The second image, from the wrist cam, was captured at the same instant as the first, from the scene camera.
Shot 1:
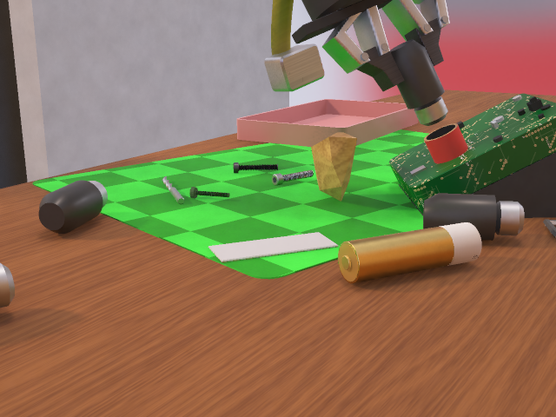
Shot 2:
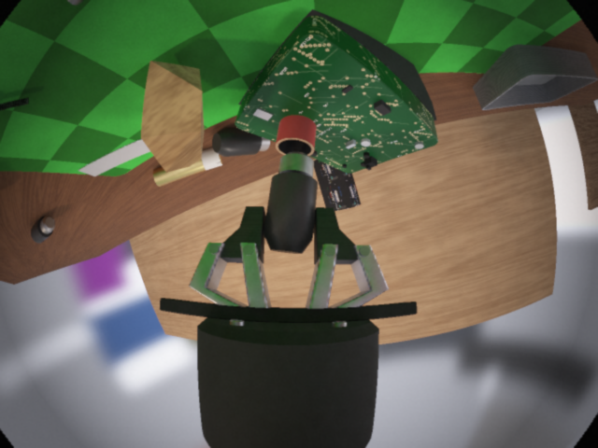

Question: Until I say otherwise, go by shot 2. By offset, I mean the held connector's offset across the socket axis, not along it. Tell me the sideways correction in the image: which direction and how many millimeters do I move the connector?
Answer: Left, 2.2 mm
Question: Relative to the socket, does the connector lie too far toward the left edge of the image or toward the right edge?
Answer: It lies too far toward the right edge.
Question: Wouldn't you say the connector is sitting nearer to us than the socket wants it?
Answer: Yes
